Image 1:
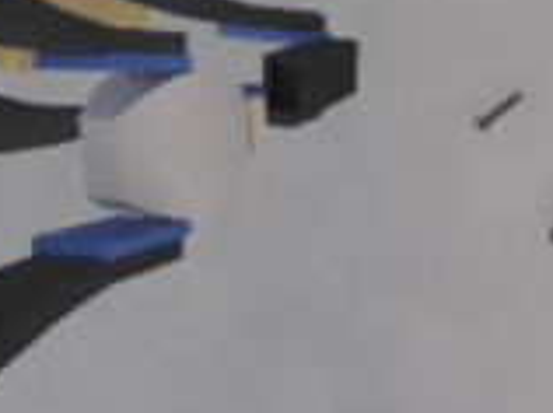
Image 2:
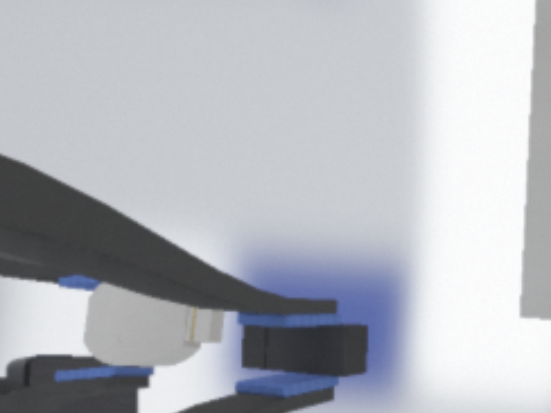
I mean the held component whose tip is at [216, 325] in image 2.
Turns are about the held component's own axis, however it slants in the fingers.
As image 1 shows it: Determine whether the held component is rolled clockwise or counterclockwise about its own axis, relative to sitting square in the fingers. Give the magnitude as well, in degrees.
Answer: 0°
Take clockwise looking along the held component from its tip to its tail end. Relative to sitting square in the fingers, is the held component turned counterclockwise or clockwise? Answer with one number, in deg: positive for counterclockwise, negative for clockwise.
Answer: 0
